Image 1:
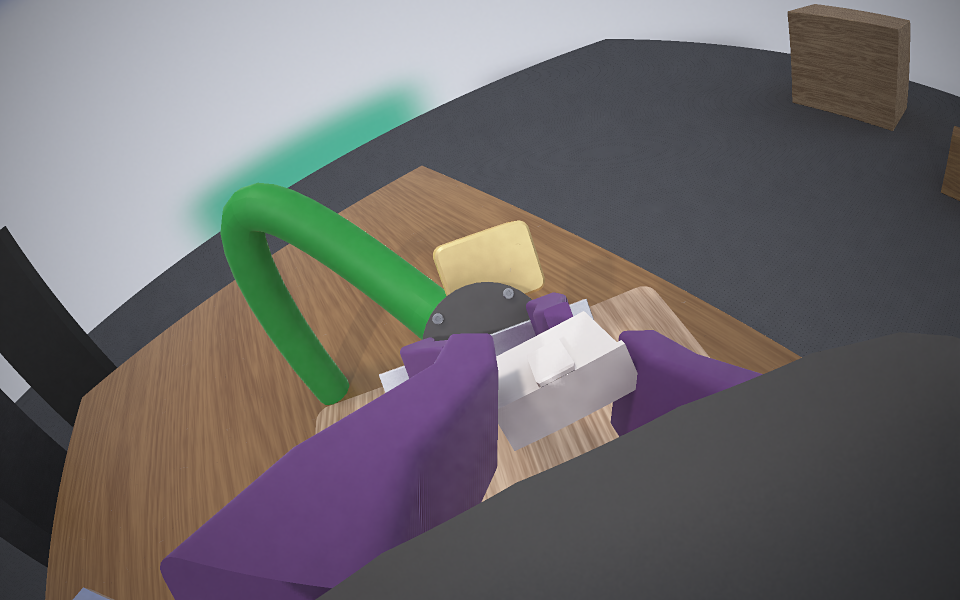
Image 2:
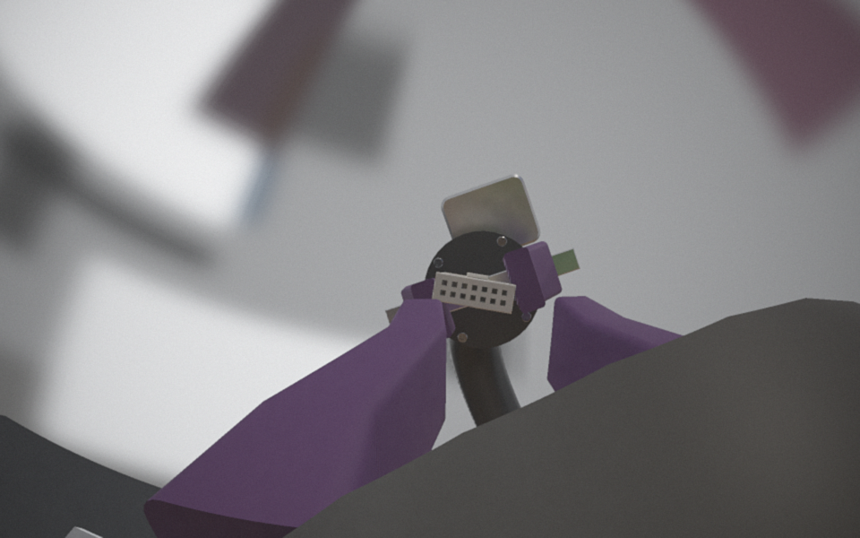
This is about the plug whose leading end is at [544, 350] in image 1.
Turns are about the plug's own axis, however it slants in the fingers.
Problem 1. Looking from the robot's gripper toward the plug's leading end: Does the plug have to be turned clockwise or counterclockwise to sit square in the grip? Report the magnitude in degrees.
Clockwise, 28°
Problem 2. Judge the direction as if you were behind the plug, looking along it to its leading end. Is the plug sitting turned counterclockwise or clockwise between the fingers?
Counterclockwise
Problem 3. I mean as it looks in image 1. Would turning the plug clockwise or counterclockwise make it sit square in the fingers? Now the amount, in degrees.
Clockwise, 28°
